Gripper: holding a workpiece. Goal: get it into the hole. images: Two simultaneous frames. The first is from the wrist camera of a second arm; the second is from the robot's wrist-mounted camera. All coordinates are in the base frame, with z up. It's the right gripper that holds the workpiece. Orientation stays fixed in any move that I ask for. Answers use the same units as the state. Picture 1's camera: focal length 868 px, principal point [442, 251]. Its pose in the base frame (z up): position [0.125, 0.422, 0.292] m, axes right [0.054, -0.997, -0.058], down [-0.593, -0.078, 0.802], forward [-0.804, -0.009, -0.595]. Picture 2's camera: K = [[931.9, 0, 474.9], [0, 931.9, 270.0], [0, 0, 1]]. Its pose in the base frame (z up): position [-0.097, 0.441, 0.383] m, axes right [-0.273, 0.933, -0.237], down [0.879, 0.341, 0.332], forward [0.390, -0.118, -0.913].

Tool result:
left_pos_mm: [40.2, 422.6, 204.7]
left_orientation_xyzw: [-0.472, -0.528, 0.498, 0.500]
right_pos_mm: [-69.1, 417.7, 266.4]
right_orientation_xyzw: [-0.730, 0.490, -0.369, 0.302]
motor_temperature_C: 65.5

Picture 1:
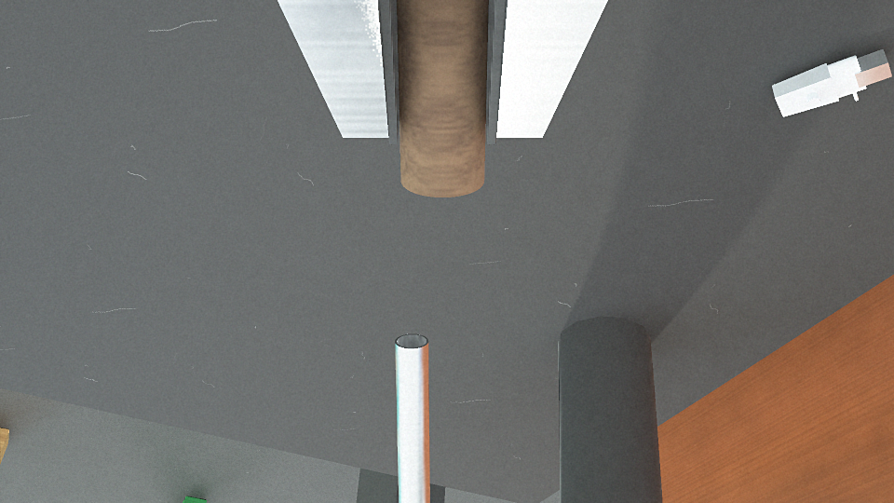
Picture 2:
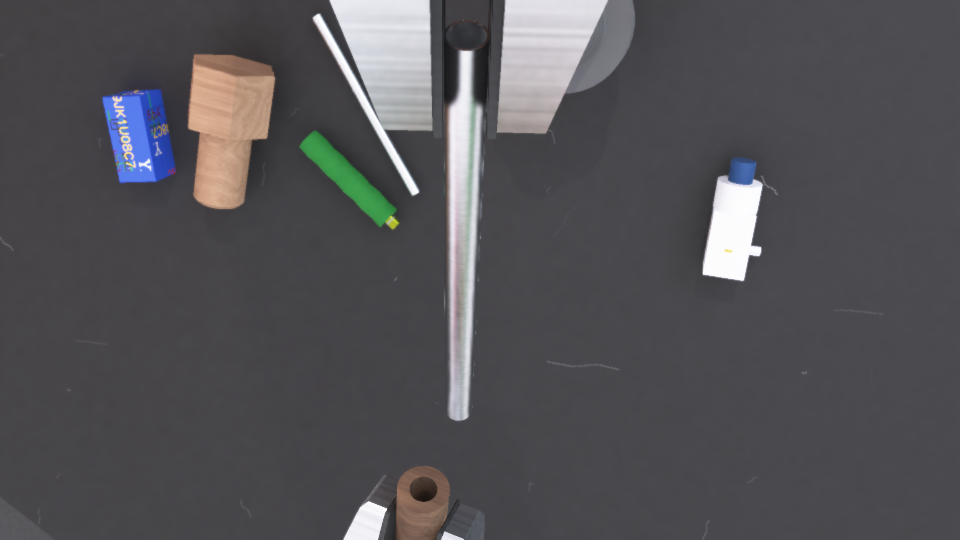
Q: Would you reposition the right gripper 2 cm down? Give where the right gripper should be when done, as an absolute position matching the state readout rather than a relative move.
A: [-69.1, 417.7, 246.4]
